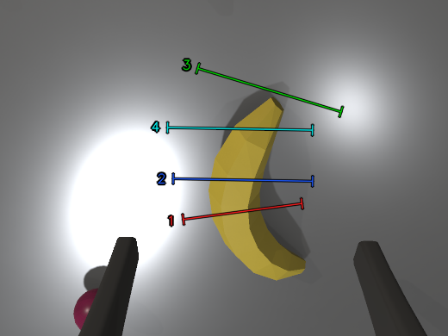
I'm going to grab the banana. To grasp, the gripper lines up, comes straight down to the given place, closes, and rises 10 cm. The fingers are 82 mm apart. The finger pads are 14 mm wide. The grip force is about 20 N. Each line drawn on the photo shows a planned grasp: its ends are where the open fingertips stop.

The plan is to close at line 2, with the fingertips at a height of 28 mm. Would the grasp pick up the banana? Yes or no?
No
